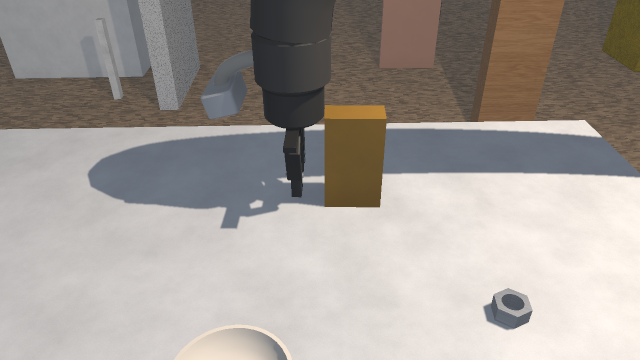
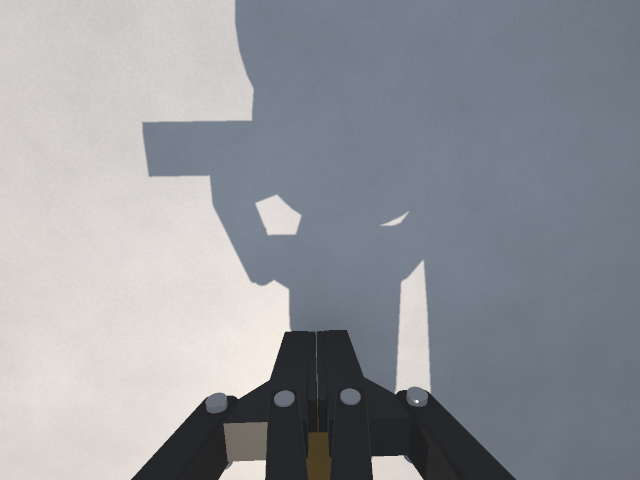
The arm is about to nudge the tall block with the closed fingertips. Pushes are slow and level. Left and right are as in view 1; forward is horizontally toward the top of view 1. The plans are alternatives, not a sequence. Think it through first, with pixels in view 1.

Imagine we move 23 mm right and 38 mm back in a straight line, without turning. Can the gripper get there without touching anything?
Path of the gripper's tip: (297, 191) to (319, 213)
Height above the table: 9 mm to 9 mm
After 1 mm, the body of the gripper hits the tall block at (324, 114).
Answer: No

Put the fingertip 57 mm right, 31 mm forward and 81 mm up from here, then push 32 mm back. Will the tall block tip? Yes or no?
Center of mass: (353, 157)
Path: (352, 107) to (353, 122)
The push is 90 mm up, and the edge of the base is 14 mm past the center of mass.
Tipping takes table friction over about 0.2, and most tables have more.
Answer: Yes
